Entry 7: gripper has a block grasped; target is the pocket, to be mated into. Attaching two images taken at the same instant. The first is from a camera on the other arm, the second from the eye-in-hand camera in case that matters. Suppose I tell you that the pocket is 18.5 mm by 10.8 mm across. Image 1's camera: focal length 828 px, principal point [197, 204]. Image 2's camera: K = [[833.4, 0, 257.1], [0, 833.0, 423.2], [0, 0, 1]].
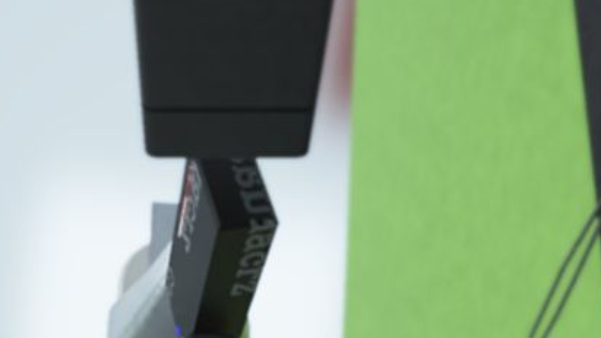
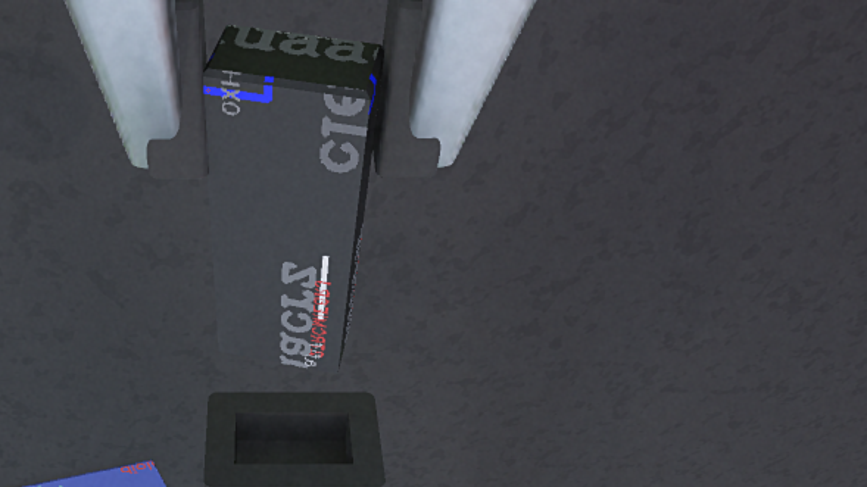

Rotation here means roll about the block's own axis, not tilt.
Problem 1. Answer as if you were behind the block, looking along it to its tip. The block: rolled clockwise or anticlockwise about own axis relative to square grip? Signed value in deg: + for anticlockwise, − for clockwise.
-14
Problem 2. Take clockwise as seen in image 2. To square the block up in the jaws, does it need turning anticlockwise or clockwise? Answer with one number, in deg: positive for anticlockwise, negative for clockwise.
+14
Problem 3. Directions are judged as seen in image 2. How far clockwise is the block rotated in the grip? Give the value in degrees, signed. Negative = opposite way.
+14
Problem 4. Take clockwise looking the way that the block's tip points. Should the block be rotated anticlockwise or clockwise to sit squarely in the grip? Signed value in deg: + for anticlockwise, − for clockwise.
+14
